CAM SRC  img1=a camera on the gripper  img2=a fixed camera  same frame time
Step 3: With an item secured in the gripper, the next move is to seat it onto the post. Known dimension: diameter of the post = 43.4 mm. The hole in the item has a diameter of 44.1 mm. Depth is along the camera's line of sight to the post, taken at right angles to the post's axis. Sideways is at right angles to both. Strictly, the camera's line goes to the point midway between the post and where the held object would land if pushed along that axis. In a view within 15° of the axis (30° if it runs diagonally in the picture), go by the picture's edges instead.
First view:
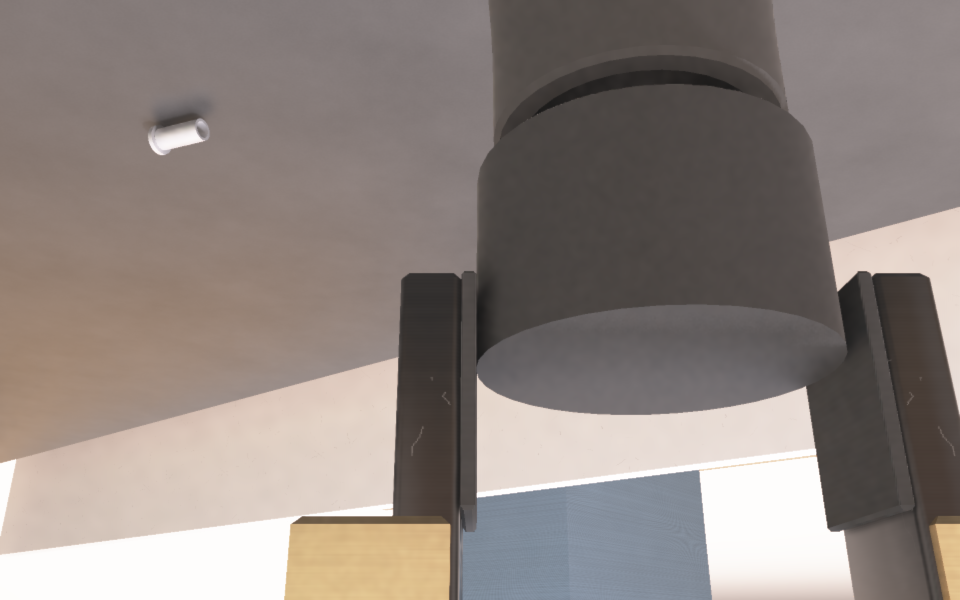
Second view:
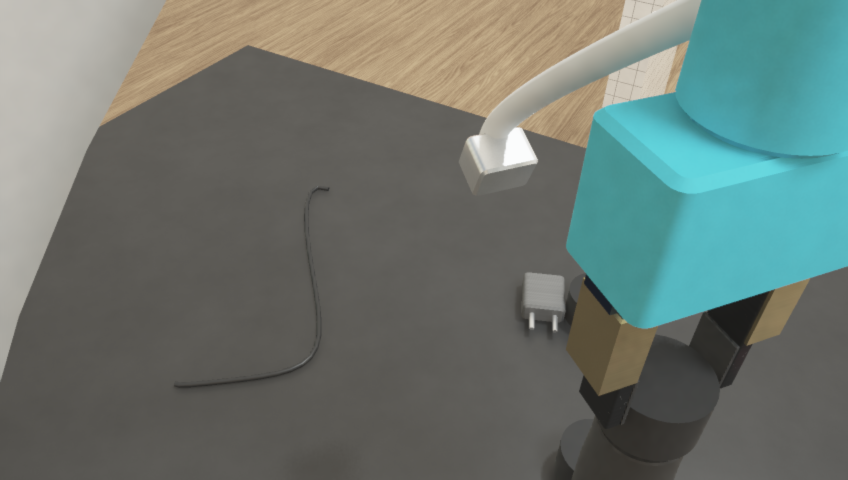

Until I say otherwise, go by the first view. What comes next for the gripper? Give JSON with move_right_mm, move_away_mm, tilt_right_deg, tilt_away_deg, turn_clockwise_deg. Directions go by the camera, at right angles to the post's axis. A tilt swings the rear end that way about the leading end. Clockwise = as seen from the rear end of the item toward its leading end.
{"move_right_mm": 0.0, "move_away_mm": 0.0, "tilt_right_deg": 0, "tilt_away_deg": 0, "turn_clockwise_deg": 0}
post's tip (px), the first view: (637, 143)
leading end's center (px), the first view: (640, 182)
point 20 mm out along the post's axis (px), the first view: (647, 264)
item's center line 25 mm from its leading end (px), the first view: (652, 342)
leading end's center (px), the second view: (646, 414)
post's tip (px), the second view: (643, 423)
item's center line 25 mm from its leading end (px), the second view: (659, 381)
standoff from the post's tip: 6.7 mm
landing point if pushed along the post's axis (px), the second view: (643, 423)
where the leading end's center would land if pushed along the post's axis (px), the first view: (637, 143)
